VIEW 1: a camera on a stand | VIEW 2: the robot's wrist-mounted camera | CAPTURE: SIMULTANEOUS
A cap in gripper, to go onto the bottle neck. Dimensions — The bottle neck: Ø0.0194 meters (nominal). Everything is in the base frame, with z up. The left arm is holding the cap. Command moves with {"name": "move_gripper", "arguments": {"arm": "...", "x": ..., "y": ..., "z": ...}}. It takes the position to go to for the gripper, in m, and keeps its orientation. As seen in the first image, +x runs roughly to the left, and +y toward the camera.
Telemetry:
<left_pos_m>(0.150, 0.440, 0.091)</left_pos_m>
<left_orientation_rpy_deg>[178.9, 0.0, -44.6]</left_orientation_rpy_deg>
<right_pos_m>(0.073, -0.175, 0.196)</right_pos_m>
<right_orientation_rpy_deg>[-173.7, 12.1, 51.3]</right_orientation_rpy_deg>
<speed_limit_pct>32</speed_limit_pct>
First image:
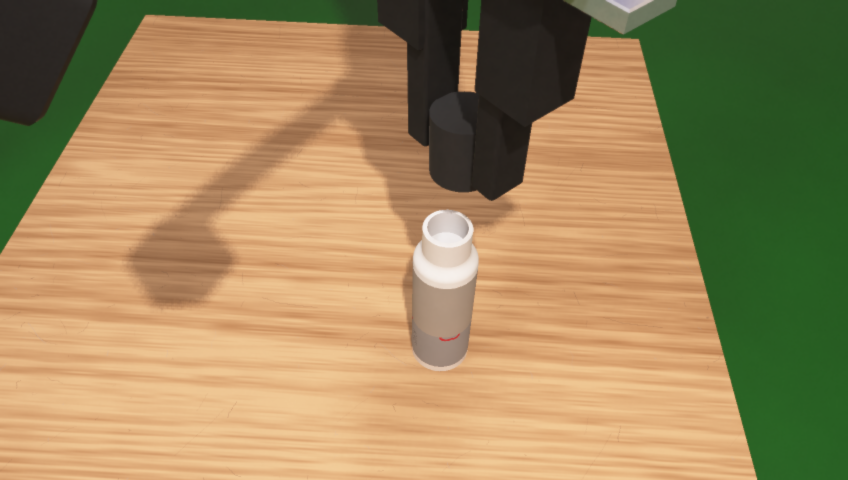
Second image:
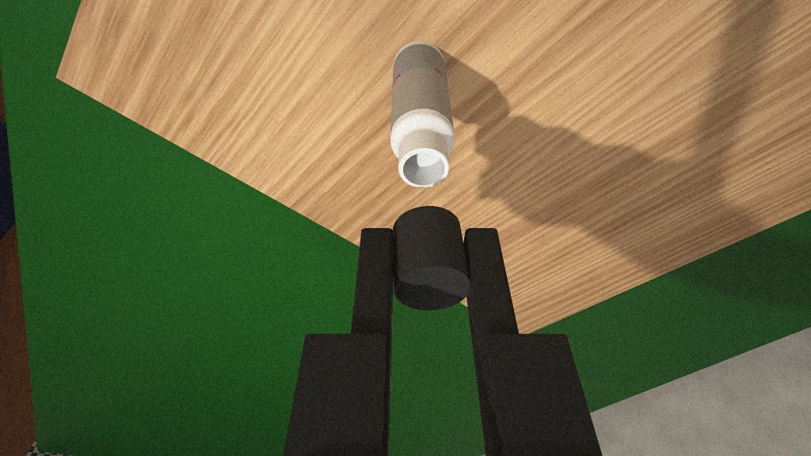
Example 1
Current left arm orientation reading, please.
[178.9, 0.0, -44.6]

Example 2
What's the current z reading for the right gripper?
0.196

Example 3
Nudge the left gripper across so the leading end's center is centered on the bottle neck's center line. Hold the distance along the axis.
{"name": "move_gripper", "arguments": {"arm": "left", "x": 0.153, "y": 0.444, "z": 0.091}}
